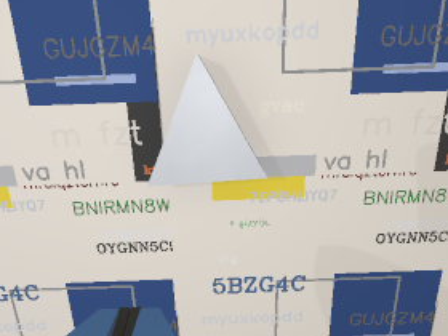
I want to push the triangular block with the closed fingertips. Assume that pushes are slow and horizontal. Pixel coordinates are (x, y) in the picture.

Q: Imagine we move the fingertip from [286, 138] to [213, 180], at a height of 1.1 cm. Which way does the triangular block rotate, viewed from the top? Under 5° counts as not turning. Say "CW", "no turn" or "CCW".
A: CW
